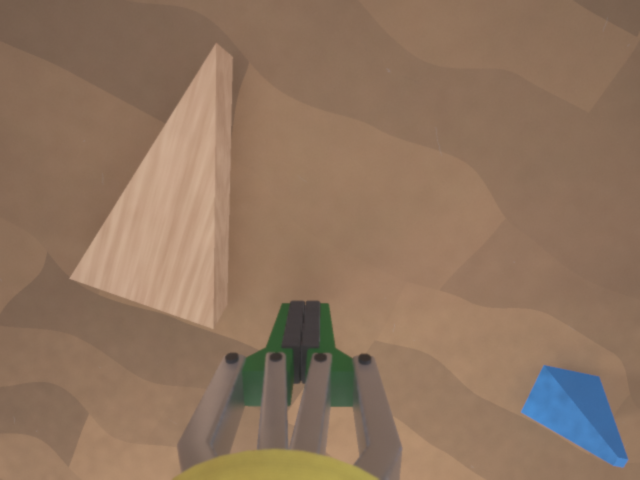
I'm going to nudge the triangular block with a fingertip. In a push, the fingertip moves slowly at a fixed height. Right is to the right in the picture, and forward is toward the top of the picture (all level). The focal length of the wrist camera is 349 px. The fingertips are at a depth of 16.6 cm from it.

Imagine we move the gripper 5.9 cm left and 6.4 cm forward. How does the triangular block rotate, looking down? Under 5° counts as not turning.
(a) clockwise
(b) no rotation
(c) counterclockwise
c

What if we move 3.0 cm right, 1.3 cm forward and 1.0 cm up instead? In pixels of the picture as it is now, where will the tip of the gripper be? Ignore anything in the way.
(371, 302)

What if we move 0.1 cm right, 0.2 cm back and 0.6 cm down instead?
(307, 314)
